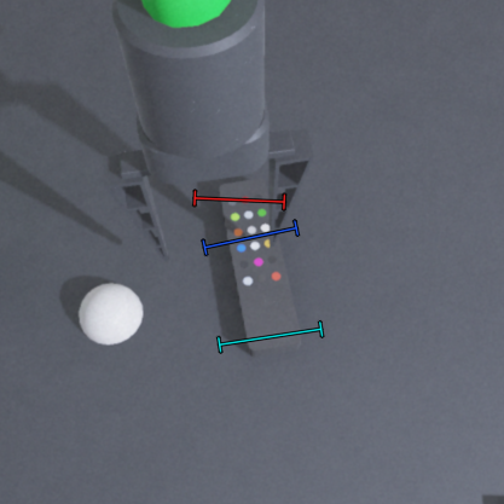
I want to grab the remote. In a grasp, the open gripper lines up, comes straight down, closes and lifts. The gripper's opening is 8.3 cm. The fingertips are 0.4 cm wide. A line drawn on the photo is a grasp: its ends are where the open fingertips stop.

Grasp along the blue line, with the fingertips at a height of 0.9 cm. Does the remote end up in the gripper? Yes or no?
Yes
